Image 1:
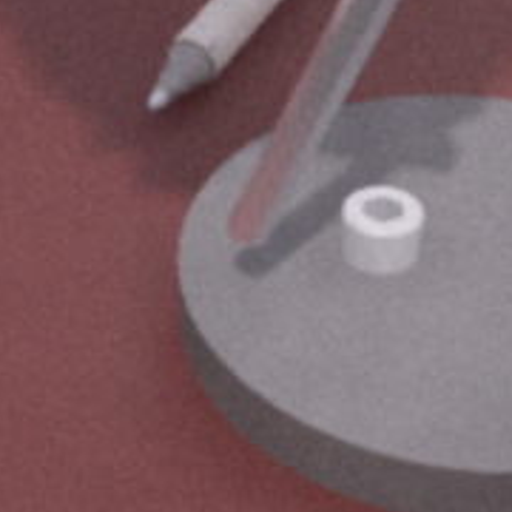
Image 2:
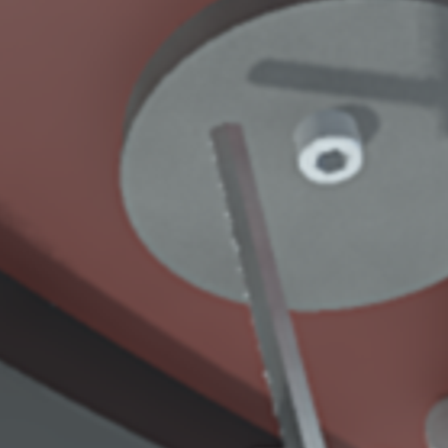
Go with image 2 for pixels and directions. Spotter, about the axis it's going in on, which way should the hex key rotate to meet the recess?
Clockwise

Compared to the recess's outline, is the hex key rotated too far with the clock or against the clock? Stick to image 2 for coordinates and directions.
against

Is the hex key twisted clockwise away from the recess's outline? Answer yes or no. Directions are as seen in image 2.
No

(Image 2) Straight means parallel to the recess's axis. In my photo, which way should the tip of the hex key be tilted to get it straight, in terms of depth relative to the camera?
Away from the camera

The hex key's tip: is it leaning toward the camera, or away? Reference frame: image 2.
toward

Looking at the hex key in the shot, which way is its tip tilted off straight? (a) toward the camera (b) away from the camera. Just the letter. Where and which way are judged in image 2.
a

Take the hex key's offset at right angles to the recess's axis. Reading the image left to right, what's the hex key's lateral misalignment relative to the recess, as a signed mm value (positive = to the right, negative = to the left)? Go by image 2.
-15.2 mm

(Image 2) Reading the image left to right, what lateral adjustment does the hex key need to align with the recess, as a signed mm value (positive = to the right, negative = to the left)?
+15.2 mm

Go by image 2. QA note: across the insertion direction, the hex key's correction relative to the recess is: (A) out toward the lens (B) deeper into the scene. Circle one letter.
B

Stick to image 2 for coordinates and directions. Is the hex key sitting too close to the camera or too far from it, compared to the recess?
Too close

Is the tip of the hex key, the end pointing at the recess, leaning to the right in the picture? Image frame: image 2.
No
